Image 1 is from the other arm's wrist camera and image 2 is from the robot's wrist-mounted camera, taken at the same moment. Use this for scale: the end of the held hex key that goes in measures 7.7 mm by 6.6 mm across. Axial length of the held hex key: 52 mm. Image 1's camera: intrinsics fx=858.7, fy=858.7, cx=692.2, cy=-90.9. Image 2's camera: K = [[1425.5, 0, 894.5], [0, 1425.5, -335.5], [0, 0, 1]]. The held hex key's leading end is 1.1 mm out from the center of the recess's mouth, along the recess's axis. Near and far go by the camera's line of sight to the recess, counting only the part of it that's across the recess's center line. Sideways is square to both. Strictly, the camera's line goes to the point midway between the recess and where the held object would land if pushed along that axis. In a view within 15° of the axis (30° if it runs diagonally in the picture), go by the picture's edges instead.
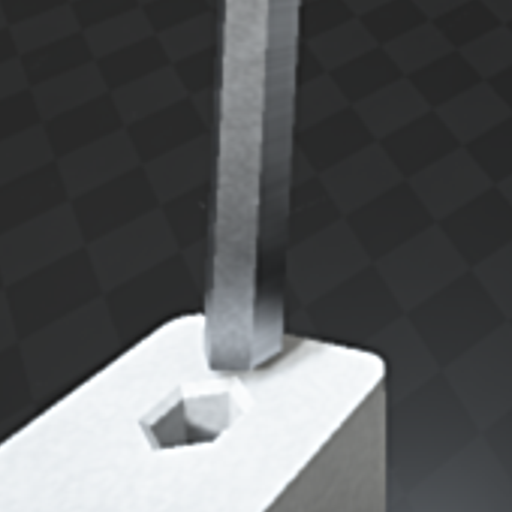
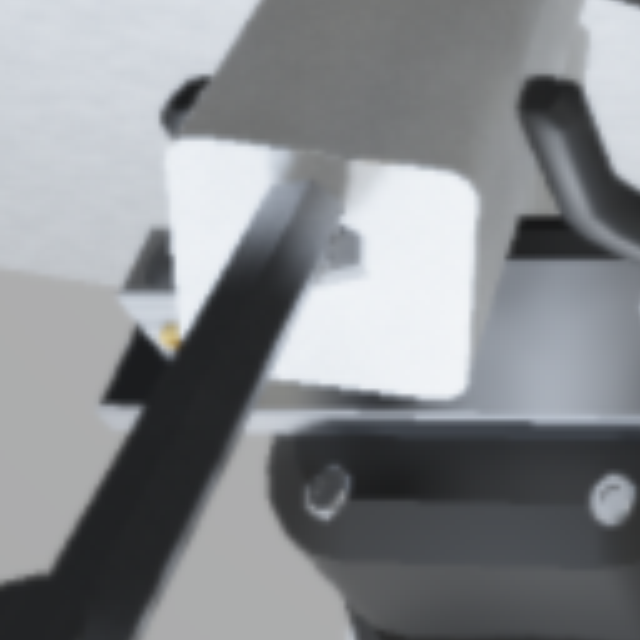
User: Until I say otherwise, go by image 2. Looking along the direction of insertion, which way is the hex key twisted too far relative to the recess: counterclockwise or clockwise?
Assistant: clockwise
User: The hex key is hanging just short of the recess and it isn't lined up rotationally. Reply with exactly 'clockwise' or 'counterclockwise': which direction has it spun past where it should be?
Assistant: clockwise
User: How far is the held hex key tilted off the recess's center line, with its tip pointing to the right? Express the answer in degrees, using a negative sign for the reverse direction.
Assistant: +2
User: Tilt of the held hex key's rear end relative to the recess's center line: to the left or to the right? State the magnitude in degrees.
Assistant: Left, 2 degrees
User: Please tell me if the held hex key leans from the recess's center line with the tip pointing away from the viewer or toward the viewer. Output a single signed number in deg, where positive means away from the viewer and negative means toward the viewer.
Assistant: +6
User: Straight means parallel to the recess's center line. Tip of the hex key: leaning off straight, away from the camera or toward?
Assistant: Away
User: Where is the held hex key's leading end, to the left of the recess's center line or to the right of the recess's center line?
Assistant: Left
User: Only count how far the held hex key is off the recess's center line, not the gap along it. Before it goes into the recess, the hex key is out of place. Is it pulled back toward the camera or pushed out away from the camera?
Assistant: Pulled back
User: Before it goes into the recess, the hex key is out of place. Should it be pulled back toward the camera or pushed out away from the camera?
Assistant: Pushed out
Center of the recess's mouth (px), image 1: [197, 411]
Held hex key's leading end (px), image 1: [242, 354]
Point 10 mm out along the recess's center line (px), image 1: [192, 316]
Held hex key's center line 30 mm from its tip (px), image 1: [255, 69]
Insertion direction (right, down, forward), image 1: [-0.05, 0.99, 0.16]
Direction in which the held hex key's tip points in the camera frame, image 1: [-0.08, 1.00, 0.06]
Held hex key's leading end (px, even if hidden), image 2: [306, 208]
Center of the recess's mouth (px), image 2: [320, 250]
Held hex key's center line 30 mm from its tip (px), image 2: [136, 528]
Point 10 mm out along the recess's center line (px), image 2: [275, 349]
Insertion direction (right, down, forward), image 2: [0.02, -0.46, 0.89]
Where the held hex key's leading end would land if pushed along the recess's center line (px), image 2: [311, 197]
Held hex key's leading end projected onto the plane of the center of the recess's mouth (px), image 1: [242, 364]
